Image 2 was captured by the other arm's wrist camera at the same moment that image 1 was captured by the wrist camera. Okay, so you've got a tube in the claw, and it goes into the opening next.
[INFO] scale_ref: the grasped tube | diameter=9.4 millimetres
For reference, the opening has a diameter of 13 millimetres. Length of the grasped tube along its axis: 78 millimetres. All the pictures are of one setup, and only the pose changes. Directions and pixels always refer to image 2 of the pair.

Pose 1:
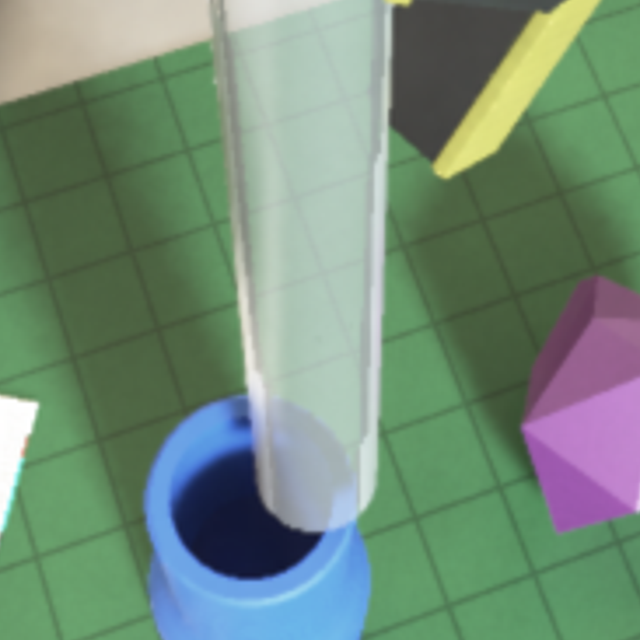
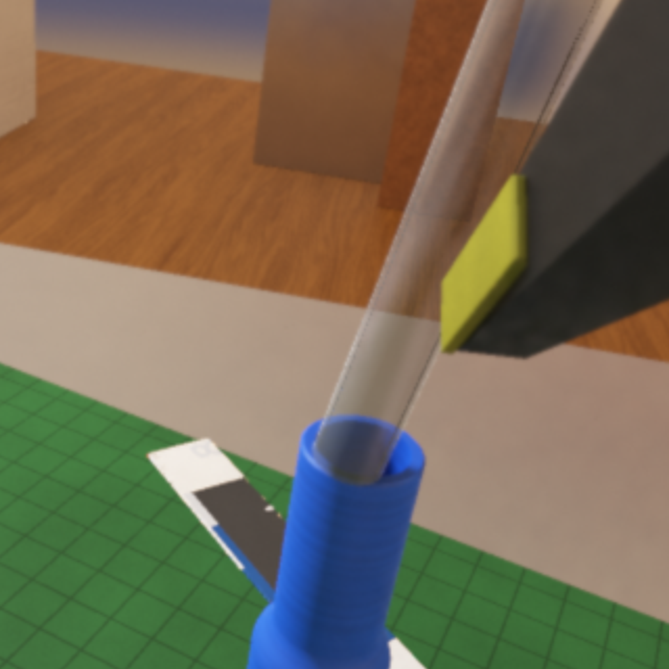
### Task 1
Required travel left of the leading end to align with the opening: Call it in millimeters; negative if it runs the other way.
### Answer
-1.7

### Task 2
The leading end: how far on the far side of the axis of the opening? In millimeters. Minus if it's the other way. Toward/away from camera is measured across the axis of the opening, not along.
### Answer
-5.1

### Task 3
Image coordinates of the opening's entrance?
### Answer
(363, 447)

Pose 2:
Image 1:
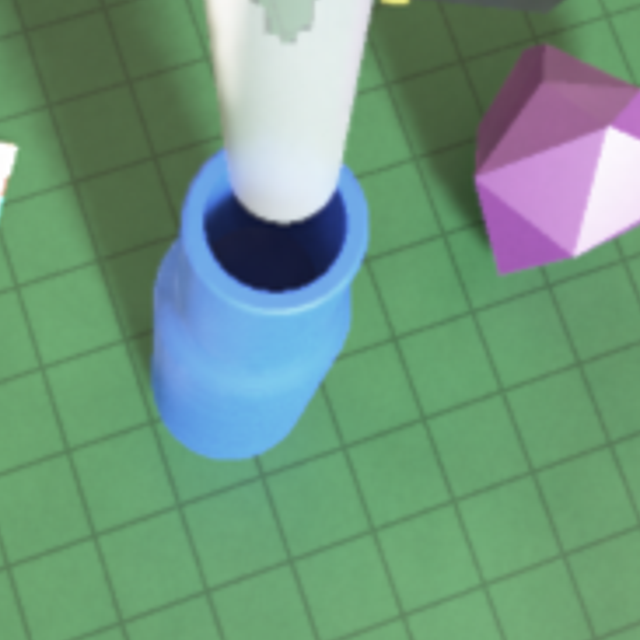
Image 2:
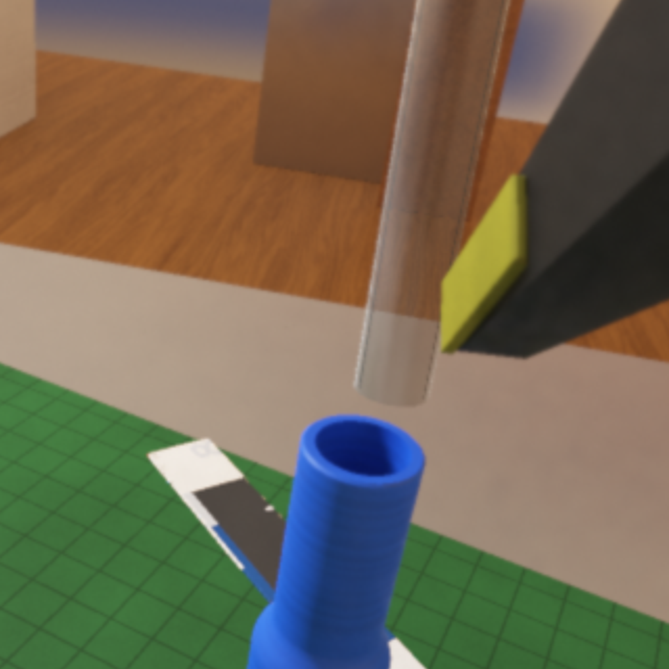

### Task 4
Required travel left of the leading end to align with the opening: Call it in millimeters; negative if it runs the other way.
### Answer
2.0

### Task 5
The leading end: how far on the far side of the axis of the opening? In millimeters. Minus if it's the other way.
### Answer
-1.3

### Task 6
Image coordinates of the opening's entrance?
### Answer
(363, 447)

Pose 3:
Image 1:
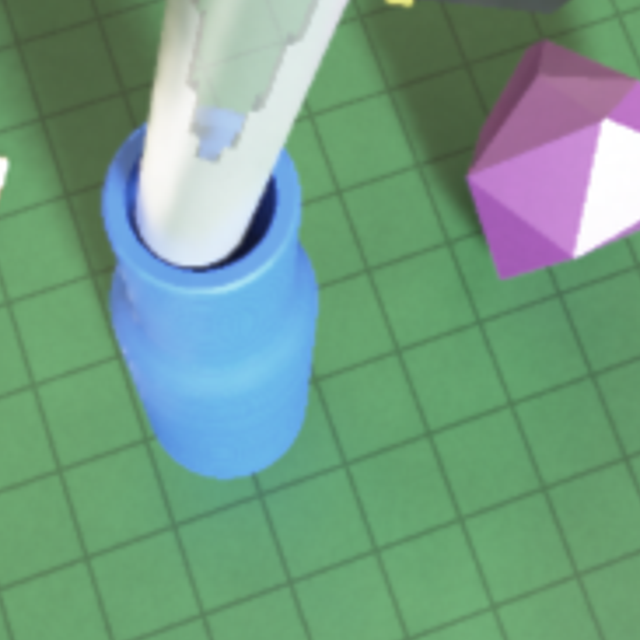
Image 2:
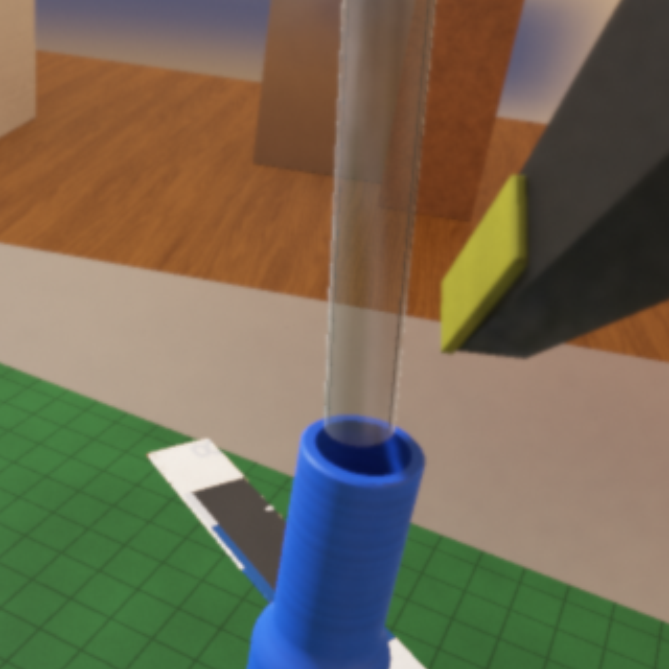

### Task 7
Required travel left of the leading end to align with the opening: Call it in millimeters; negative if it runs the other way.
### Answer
-1.1

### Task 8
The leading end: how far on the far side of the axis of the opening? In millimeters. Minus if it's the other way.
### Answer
1.5

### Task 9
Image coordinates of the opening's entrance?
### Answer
(363, 447)

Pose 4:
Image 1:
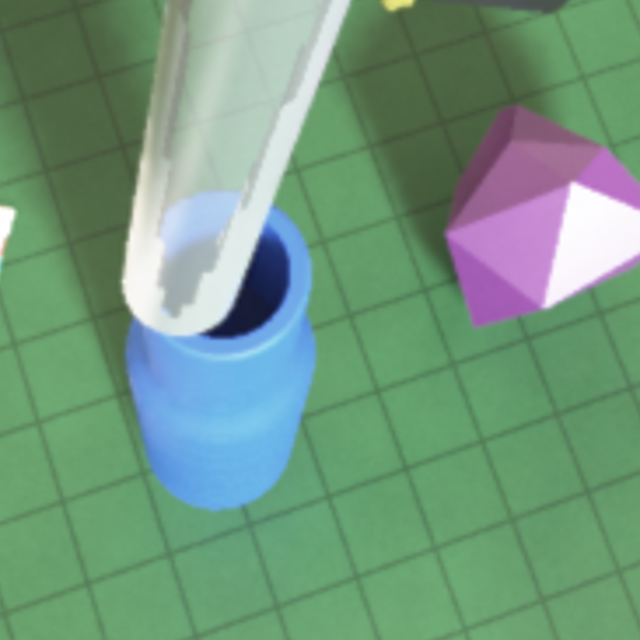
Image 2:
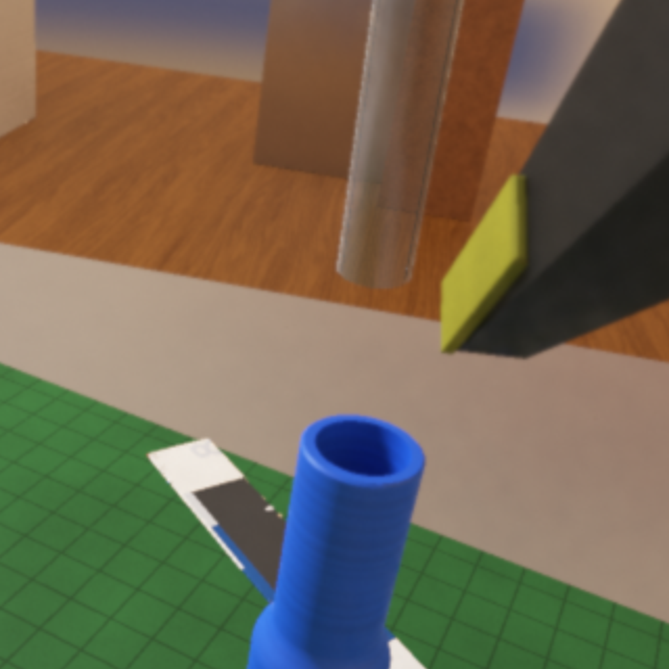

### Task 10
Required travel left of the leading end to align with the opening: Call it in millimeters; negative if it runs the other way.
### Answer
-3.1

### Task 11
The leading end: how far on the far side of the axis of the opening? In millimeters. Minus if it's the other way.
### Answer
6.5

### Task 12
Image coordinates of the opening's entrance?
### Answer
(363, 447)
